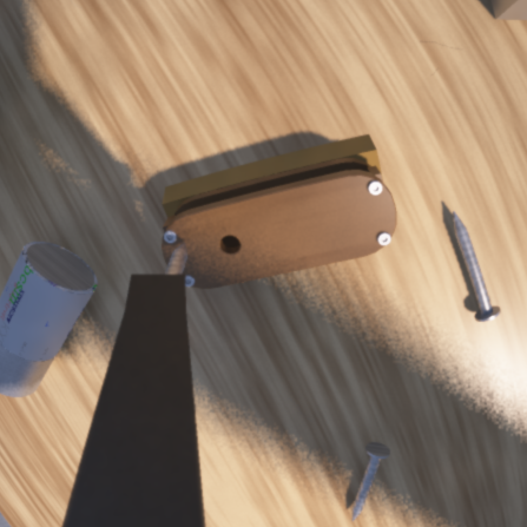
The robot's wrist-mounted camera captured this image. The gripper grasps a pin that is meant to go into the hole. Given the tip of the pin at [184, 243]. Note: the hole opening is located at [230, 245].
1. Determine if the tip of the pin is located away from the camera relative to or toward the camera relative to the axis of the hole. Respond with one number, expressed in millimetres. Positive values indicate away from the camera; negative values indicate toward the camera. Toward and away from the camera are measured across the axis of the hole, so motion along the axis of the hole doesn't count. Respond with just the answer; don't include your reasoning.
3.9
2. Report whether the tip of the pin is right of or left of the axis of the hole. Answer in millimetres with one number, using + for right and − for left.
-14.3
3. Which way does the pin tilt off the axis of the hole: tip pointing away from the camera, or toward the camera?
toward
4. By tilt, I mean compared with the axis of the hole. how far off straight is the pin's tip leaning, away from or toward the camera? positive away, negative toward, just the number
-5°
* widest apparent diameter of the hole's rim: 21 px
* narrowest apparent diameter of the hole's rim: 18 px
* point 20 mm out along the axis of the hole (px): [222, 276]
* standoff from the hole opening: 1.3 mm
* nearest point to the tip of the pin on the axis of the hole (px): [229, 246]
